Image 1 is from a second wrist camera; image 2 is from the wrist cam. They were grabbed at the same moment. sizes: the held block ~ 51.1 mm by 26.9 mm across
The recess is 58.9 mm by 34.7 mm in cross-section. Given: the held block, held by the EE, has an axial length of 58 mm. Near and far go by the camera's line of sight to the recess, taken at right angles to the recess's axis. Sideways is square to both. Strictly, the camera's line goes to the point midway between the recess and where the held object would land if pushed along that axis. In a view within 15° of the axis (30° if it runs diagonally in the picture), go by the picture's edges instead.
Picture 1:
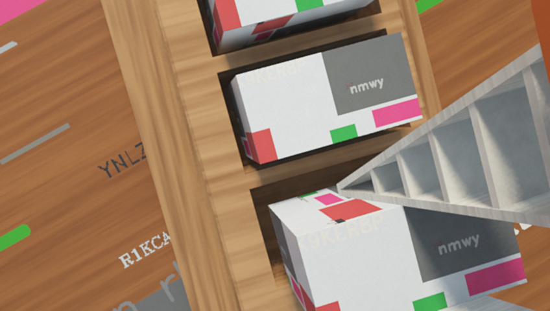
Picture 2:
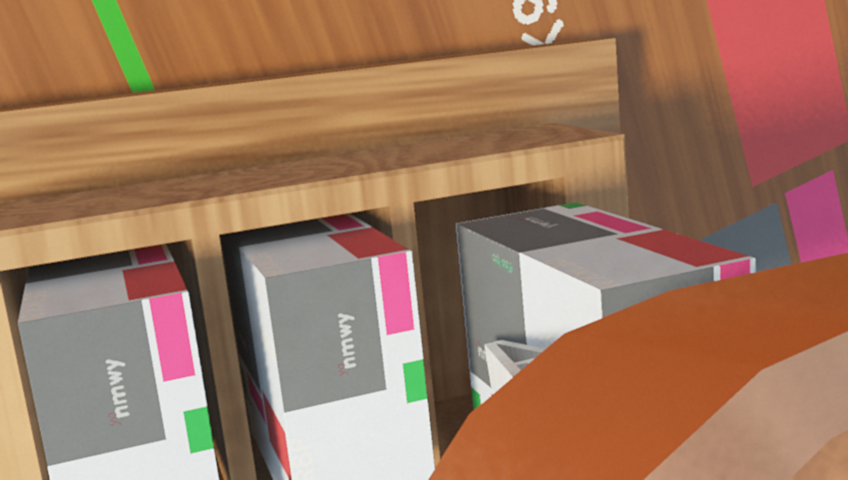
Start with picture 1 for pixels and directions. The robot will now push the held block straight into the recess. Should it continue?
Yes. It's lined up and straight, so guide it straight in.
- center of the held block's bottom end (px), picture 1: (353, 222)
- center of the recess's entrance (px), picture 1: (346, 214)
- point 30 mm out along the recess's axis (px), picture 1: (370, 228)
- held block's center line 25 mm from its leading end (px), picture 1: (375, 236)
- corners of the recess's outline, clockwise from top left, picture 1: (249, 189), (414, 141), (439, 238), (276, 287)
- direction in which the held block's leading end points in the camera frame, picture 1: [-0.12, -0.05, 0.99]
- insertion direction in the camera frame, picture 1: [-0.12, -0.05, 0.99]
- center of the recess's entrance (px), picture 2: (502, 321)
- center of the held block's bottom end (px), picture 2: (526, 331)
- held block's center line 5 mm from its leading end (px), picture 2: (536, 337)
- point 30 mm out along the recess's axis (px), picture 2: (566, 363)
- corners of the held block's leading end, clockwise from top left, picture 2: (455, 223), (575, 202), (590, 429), (478, 457)
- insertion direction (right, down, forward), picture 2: [-0.33, -0.19, 0.92]
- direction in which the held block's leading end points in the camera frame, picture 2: [-0.33, -0.19, 0.92]
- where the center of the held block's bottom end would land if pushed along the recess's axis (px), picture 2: (509, 320)
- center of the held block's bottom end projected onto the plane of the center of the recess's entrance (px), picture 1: (347, 218)
